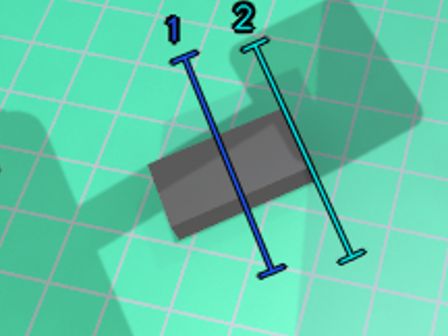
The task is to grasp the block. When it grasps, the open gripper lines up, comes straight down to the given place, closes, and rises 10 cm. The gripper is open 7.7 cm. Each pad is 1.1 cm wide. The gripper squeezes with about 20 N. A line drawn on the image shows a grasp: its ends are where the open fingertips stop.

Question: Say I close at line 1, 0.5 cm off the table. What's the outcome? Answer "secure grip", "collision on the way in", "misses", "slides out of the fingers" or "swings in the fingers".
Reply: secure grip
